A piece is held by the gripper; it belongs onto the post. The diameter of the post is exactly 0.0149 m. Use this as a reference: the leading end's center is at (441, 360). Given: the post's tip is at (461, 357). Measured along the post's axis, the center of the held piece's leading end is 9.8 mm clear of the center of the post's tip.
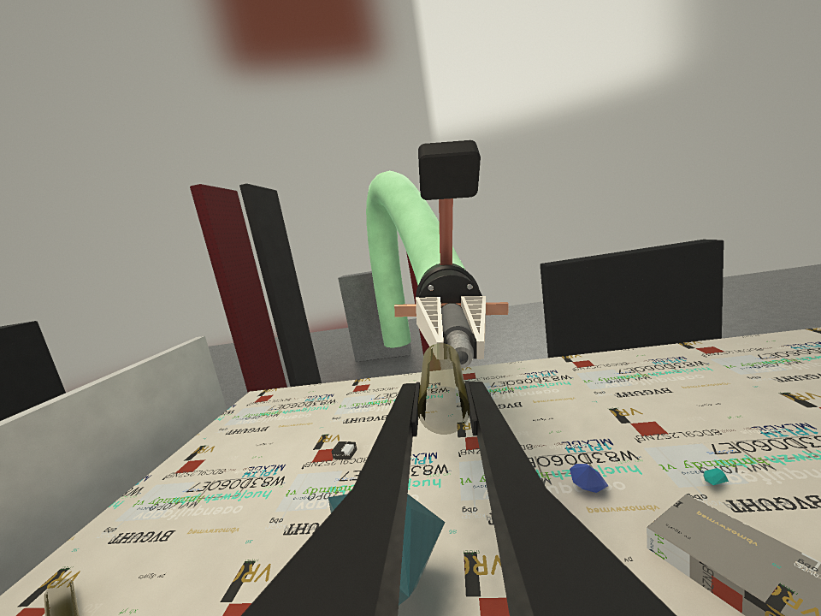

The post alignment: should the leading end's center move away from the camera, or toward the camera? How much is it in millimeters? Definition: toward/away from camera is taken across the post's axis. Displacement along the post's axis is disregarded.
away, 3.3 mm
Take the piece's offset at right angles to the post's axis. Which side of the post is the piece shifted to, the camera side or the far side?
The camera side, 3.3 mm.
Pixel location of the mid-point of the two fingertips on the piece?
(442, 387)
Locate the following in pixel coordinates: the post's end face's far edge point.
(462, 368)
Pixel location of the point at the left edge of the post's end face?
(450, 359)
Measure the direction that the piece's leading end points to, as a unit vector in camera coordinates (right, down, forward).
[0.07, -0.18, 0.98]
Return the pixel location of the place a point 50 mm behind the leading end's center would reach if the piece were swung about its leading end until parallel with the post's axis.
(443, 406)
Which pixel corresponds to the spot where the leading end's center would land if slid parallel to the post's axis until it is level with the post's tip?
(440, 354)
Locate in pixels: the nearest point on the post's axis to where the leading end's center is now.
(462, 364)
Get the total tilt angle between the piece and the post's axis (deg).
0°
